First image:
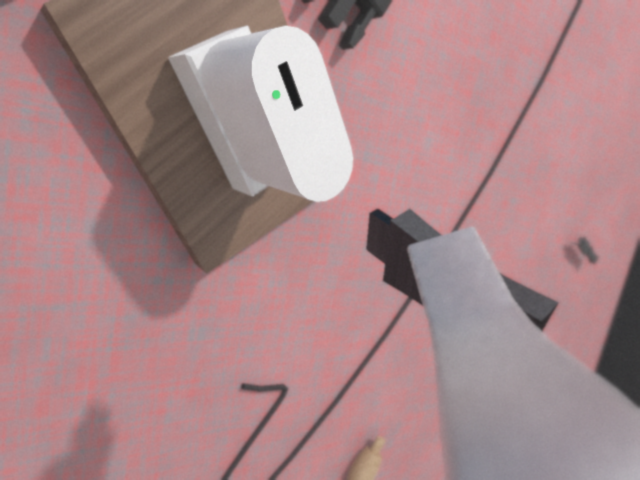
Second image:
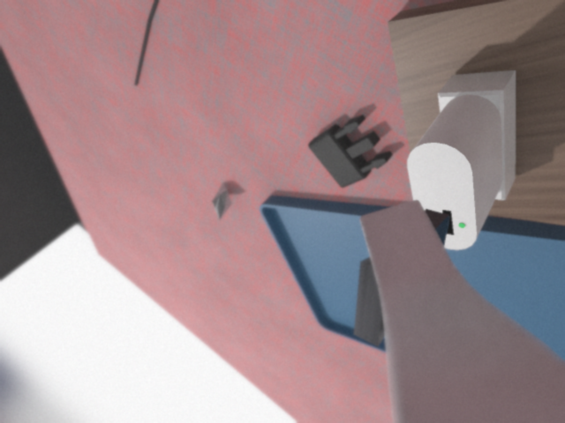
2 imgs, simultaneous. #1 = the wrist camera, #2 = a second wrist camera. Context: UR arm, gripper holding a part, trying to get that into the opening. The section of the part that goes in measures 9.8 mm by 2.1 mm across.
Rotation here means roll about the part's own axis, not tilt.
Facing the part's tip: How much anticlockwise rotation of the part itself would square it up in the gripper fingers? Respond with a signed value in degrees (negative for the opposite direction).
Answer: -10.6
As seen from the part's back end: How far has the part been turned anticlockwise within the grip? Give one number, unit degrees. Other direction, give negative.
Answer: -10.6
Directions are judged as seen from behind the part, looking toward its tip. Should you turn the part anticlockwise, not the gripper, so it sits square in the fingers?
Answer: Yes
